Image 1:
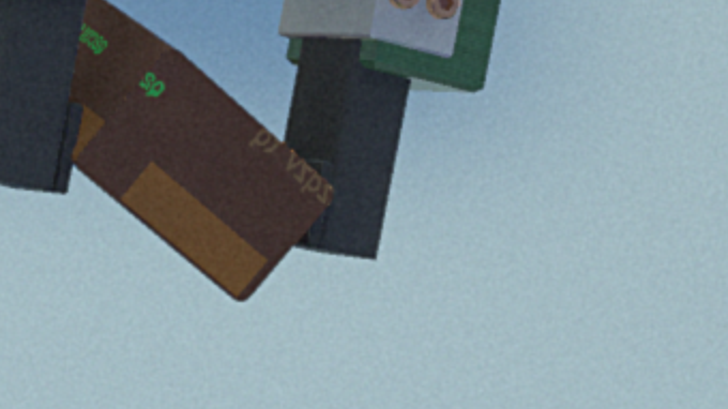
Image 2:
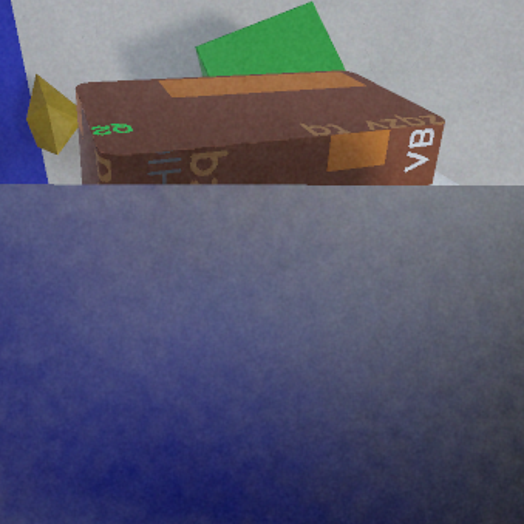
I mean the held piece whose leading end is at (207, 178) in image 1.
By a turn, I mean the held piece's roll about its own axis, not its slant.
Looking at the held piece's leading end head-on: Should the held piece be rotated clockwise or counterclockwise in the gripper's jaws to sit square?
Counterclockwise
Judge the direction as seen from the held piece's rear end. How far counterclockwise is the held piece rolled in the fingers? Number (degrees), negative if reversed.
24
